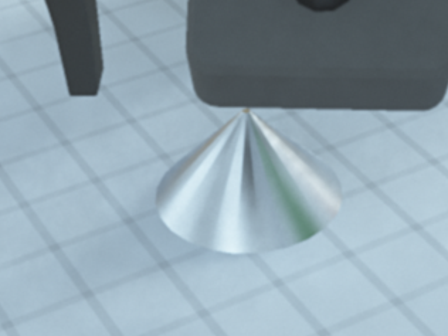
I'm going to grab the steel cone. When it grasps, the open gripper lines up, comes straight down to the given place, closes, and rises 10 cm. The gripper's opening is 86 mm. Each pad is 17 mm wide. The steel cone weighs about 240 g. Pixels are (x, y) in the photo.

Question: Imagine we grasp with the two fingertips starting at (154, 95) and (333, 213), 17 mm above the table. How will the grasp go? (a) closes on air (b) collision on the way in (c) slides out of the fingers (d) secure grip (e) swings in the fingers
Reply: c
